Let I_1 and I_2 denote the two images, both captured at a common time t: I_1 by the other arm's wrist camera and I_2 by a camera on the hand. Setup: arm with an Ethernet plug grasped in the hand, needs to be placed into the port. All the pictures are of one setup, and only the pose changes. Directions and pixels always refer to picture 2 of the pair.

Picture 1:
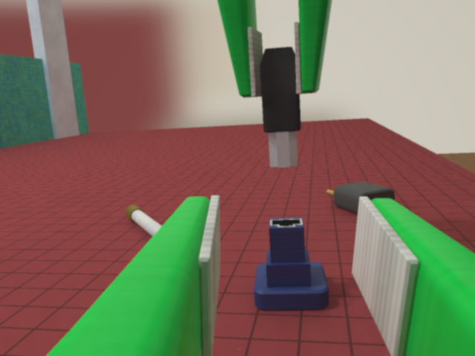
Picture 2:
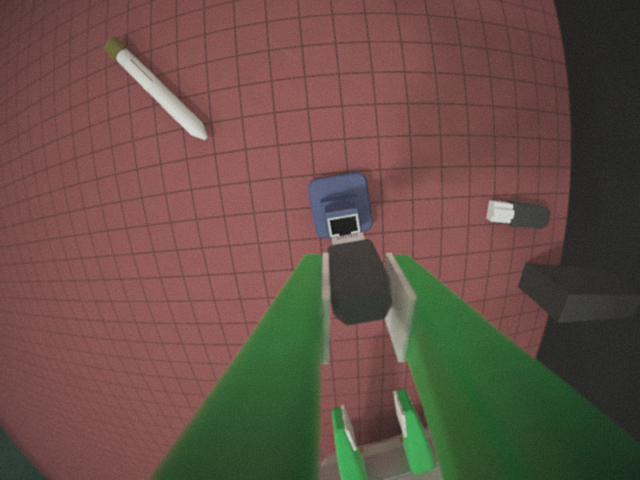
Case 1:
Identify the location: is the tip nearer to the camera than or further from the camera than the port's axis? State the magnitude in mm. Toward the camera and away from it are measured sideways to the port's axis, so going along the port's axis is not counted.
0 mm
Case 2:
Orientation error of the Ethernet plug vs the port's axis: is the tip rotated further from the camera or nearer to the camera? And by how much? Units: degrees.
0 degrees
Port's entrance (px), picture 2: (343, 225)
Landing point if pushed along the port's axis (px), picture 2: (344, 225)

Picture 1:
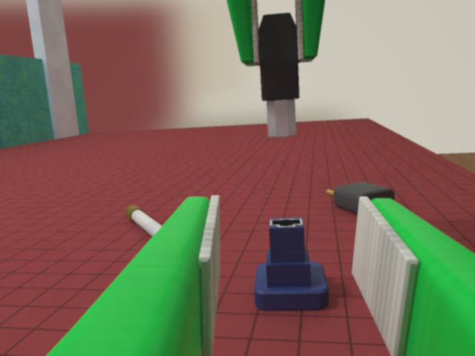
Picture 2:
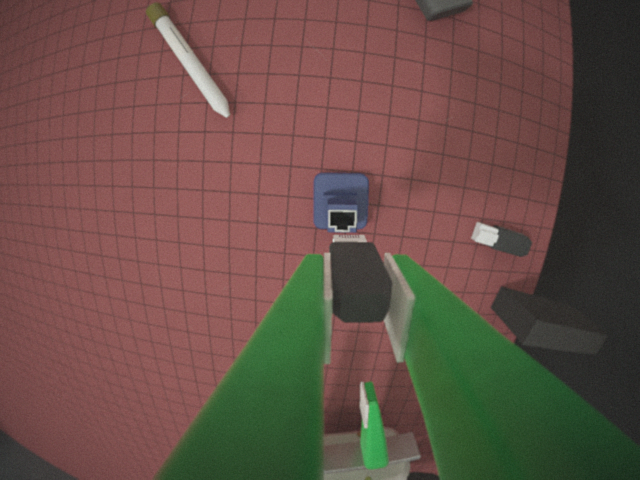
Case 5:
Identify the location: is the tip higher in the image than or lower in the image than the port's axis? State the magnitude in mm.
0 mm
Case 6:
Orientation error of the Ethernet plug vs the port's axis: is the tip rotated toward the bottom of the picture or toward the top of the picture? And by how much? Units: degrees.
0 degrees
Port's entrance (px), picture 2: (342, 218)
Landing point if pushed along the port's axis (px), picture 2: (342, 218)
